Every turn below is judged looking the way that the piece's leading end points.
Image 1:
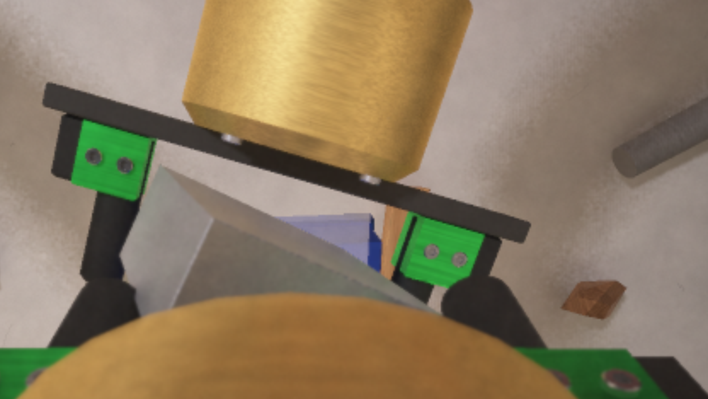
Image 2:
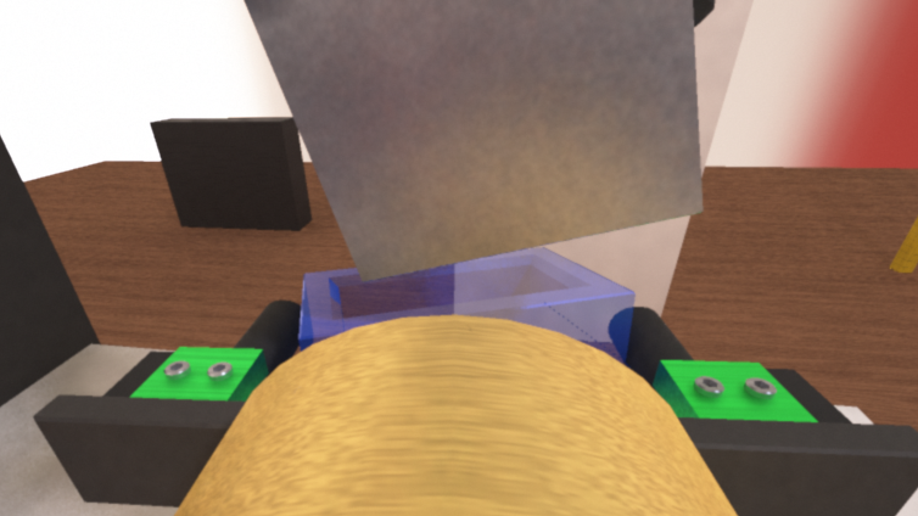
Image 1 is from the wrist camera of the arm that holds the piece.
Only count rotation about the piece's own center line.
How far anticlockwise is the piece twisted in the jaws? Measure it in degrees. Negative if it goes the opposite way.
-29
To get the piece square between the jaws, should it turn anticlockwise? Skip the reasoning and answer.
Yes
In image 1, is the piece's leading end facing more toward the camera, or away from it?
Away
